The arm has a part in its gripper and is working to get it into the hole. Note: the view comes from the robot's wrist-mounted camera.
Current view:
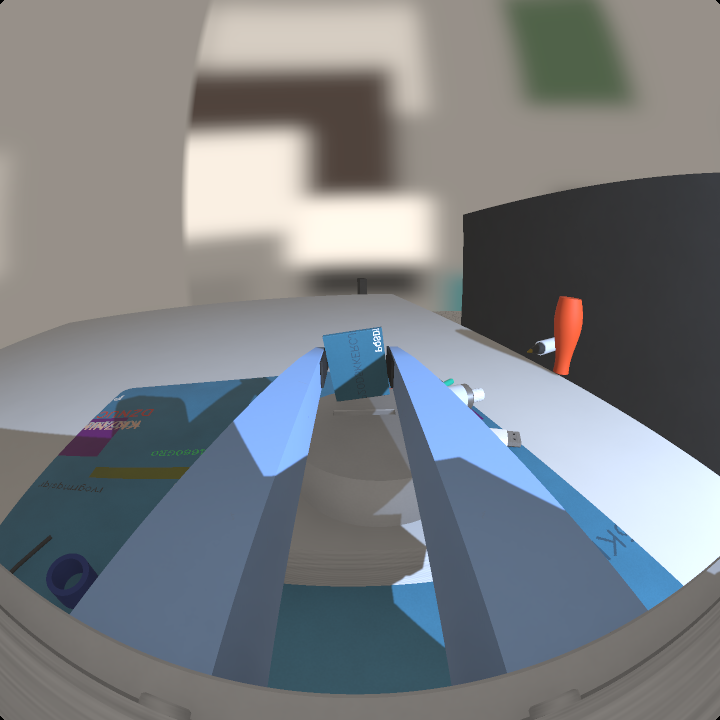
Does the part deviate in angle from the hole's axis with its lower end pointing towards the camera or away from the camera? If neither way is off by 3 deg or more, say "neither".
away
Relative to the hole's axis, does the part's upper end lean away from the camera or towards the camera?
towards
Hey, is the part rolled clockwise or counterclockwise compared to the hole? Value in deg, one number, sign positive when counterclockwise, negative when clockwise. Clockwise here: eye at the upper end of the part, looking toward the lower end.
0
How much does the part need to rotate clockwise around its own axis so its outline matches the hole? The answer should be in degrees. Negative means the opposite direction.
0
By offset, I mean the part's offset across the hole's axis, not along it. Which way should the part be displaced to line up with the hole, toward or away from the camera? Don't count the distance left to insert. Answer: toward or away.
toward
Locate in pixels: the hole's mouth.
(363, 412)
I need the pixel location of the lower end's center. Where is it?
(363, 397)
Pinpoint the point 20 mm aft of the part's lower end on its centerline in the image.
(356, 357)
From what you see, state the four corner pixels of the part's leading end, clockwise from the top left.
(336, 399), (389, 392), (390, 394), (336, 402)
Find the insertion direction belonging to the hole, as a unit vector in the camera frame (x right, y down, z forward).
[0.02, 0.95, 0.30]
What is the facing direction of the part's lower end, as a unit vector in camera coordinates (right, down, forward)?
[0.15, 0.88, 0.46]
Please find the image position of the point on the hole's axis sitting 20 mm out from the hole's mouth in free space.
(363, 368)
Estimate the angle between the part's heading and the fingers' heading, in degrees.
82
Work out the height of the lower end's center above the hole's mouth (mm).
3.8
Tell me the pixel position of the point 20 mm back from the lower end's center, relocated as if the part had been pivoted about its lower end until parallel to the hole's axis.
(362, 354)
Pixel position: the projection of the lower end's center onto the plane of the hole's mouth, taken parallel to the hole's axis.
(363, 404)
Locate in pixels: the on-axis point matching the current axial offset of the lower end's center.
(363, 404)
